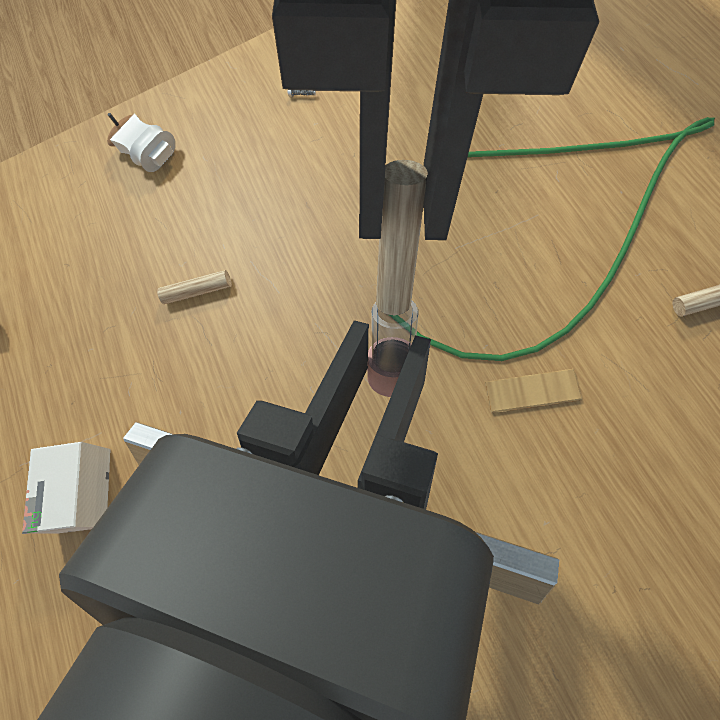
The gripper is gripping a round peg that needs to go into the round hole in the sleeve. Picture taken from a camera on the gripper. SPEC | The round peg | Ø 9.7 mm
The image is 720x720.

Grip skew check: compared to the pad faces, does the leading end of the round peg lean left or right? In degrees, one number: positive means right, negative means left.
0

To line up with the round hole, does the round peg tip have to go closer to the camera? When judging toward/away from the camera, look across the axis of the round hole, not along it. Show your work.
Leading end at (393, 302), round hole at (395, 310)
Gap along the axis ≈ 5.6 mm
Pushed straight in, it lands at (392, 316)
Its miss has a component of 6.1 px closer to the camera
Scale that way ≈ 2.53 px/mm
Offset = 6.1 / 2.53 = 2.4 mm
=> no

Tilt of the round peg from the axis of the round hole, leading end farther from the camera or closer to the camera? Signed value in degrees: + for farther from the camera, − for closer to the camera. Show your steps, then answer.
If it were straight, the round peg would be seen about 45° from end-on
It's seen about 44° from end-on
Its back end leans 45 - 44 = 1° closer to the camera, so its leading end points farther from the camera
=> 1

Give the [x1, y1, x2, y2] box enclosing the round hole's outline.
[377, 297, 413, 323]

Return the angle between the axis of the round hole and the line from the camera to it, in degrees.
44

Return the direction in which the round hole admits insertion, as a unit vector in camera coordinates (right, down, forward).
[0.02, 0.63, 0.78]

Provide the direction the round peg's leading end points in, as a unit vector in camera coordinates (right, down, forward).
[-0.01, 0.61, 0.79]

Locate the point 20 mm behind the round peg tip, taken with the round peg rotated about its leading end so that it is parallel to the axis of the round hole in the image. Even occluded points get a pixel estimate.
(396, 243)

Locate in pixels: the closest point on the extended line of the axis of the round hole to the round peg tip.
(395, 296)
